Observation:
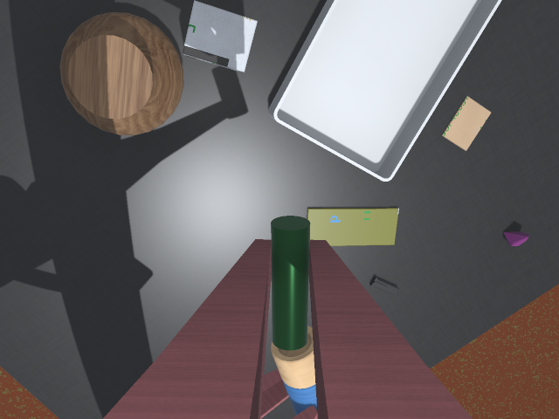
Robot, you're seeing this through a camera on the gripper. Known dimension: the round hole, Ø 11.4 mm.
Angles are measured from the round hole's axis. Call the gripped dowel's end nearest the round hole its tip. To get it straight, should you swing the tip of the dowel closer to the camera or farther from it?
farther
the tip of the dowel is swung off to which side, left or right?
left
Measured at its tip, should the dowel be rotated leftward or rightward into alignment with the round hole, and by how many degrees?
Rightward, 16.7°
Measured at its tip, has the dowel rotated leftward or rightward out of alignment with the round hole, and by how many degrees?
Leftward, 16.7°
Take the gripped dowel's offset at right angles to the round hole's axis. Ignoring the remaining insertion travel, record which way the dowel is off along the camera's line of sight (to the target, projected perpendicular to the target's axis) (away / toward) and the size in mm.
Toward, 4.3 mm
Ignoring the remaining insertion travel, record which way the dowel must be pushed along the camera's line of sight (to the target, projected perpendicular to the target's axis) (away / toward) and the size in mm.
Away, 4.3 mm
